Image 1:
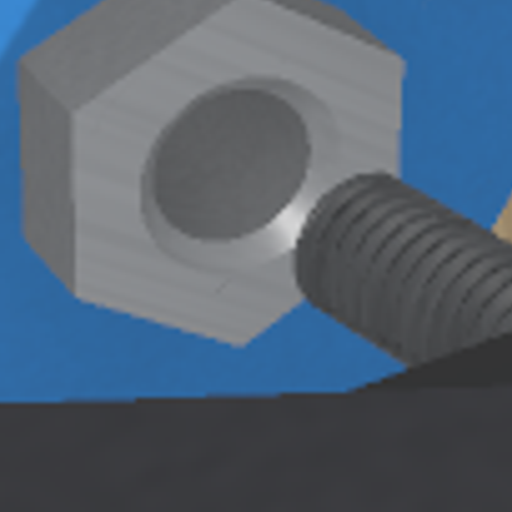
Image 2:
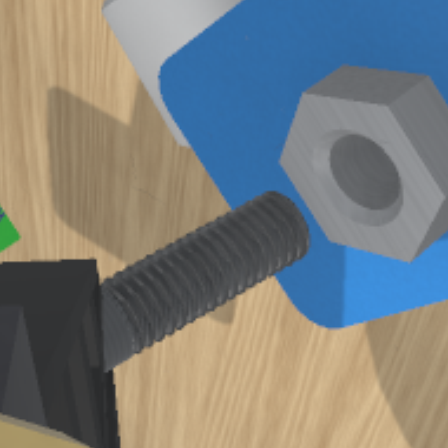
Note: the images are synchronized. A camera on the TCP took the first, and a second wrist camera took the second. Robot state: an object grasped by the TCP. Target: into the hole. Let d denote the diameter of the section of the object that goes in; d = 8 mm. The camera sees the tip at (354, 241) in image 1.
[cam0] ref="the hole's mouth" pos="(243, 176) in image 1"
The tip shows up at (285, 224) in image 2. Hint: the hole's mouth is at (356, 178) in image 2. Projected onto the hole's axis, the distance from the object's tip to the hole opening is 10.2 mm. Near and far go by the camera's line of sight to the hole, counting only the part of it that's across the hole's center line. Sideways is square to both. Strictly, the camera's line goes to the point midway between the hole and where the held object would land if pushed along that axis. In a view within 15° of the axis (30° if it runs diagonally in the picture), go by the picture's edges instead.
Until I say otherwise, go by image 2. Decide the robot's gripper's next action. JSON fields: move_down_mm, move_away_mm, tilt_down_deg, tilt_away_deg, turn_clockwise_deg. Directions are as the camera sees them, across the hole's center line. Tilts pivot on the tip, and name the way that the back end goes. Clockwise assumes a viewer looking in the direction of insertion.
{"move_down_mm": 0.8, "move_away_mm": -1.2, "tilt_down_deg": 7, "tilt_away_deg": -5, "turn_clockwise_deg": 0}

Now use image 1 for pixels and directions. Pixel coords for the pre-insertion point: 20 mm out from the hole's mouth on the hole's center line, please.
(429, 351)

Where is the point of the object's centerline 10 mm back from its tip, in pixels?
(480, 318)

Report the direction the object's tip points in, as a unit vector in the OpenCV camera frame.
[-0.72, -0.38, 0.58]

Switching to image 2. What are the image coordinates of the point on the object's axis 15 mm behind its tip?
(170, 288)

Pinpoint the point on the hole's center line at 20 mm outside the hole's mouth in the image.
(232, 274)

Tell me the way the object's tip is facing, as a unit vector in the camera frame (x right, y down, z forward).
[0.81, -0.43, 0.39]

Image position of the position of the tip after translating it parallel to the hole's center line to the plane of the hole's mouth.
(346, 177)

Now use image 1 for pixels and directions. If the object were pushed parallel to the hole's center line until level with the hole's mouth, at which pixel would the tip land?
(264, 158)
